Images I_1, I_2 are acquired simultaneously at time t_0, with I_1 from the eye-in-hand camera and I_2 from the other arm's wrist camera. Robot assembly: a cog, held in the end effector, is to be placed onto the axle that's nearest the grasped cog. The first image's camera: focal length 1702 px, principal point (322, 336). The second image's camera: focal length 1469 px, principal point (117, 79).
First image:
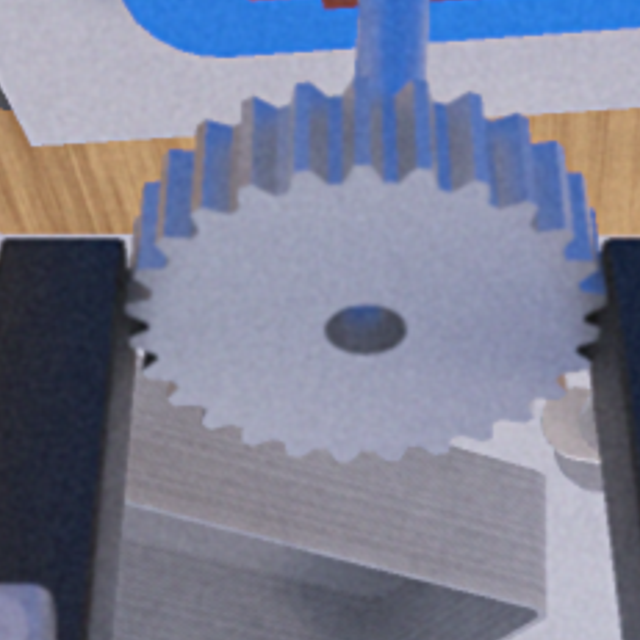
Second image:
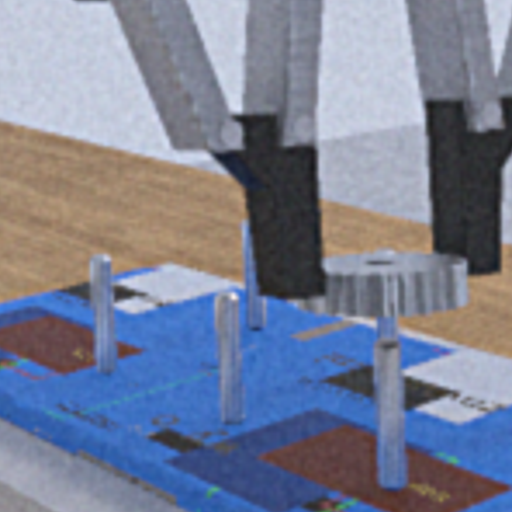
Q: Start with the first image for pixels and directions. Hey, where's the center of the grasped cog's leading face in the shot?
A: (364, 243)
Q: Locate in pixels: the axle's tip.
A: (386, 150)
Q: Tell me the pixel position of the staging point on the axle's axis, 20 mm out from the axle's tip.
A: (373, 389)
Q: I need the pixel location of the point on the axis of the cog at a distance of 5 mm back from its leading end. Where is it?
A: (365, 298)
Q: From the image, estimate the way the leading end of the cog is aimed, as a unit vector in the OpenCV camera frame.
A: [0.00, -0.79, 0.61]
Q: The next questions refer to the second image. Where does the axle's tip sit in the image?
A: (386, 340)
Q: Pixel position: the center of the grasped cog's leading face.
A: (382, 303)
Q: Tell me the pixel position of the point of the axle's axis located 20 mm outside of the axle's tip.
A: (382, 238)
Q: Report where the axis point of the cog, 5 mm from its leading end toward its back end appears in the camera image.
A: (380, 277)
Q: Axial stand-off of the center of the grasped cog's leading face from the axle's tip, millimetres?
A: 8 mm
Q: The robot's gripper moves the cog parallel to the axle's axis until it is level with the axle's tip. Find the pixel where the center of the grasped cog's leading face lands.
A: (384, 342)
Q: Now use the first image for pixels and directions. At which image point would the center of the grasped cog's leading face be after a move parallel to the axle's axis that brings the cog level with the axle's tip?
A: (369, 156)
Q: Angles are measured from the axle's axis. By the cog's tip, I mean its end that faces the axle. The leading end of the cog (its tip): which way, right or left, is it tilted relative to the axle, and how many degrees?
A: Left, 3°
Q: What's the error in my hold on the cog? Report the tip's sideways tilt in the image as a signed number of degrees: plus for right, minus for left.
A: -3°
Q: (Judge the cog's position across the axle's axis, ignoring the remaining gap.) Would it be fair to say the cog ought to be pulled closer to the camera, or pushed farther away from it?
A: pulled
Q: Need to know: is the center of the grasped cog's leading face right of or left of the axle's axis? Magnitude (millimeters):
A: Left, 1 mm
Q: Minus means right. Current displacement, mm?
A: 1 mm
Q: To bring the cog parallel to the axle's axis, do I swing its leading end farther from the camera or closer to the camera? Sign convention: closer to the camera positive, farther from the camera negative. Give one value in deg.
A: 7
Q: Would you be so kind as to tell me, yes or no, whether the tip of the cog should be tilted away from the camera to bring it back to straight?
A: No
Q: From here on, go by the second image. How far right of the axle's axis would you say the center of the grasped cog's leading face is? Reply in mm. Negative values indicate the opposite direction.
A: -1
